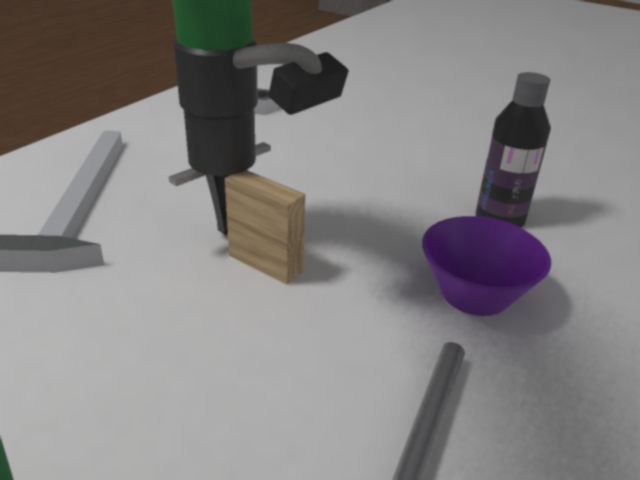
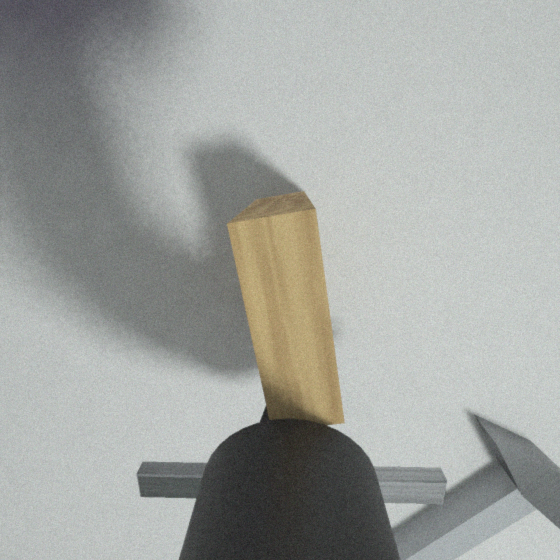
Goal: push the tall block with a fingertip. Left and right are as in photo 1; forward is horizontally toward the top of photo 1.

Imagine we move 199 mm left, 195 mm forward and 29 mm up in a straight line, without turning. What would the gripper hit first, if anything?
Nothing
